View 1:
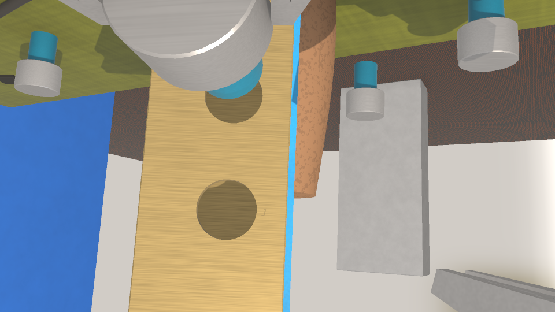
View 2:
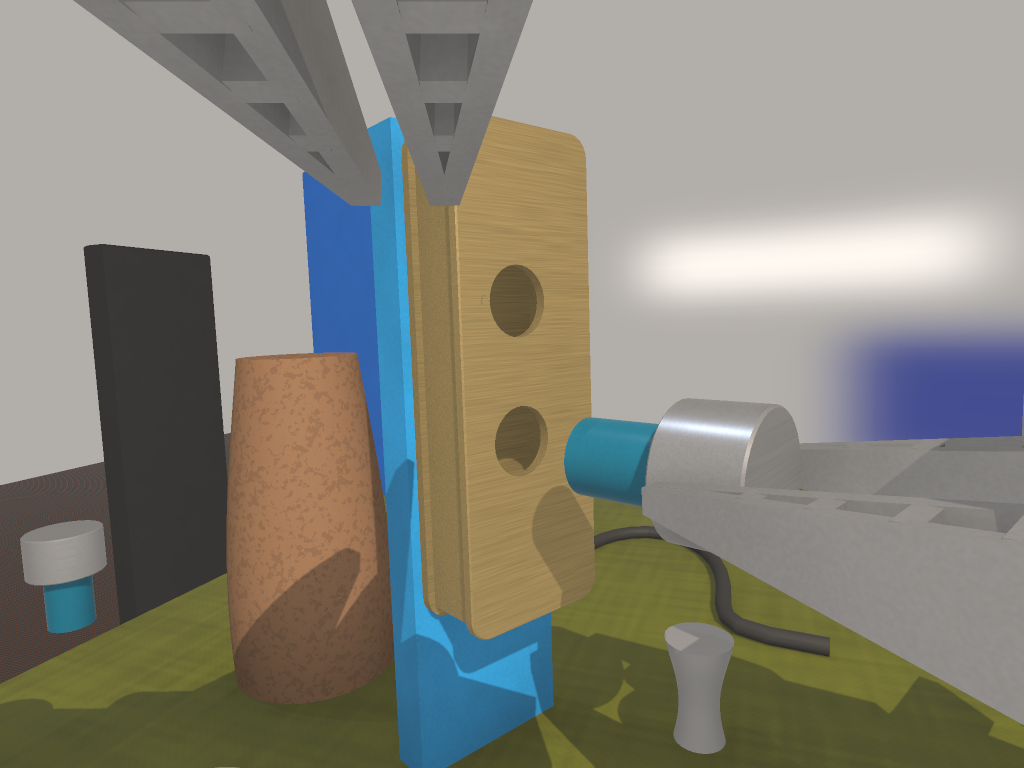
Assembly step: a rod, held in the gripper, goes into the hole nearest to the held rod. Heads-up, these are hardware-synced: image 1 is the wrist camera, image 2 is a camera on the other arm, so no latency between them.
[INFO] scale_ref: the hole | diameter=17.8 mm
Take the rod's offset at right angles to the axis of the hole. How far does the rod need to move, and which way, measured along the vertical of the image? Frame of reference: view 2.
0.7 mm toward the top

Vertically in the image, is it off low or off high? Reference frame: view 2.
Low

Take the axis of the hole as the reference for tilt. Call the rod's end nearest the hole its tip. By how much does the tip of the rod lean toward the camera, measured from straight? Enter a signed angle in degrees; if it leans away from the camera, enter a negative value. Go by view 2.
7°

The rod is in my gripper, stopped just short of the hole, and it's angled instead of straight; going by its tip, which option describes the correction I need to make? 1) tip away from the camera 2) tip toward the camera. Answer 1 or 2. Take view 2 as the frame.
1

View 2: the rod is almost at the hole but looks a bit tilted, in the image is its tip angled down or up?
its tip is angled down.

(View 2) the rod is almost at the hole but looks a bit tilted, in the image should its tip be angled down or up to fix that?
its tip should be angled up.

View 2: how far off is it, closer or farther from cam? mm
closer, 0.8 mm
